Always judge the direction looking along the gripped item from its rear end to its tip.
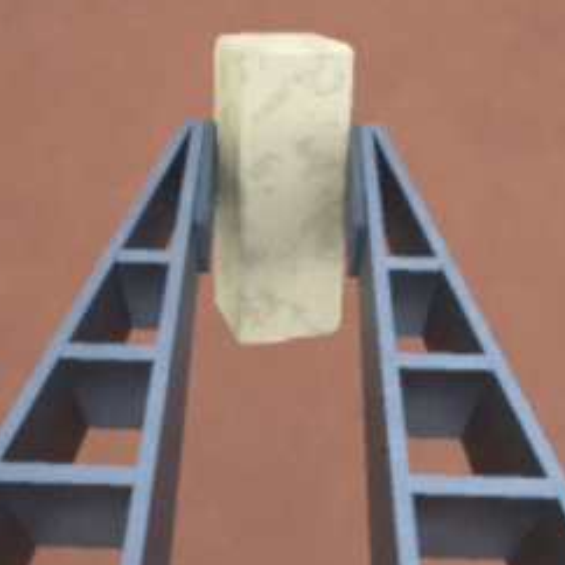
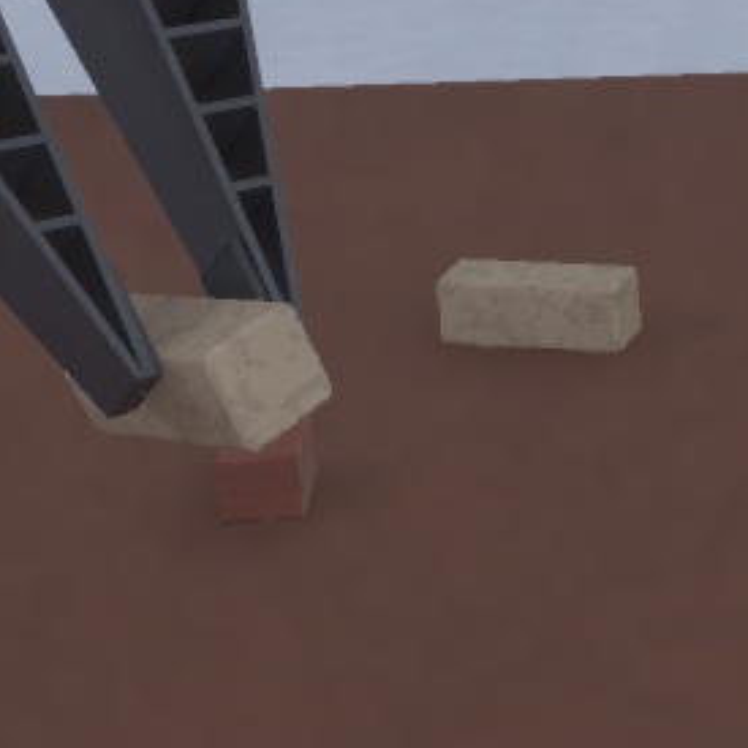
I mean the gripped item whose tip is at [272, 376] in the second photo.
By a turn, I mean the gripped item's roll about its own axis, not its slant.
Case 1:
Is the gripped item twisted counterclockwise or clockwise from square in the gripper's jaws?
clockwise

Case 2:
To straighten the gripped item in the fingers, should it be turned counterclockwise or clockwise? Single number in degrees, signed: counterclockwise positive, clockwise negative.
20
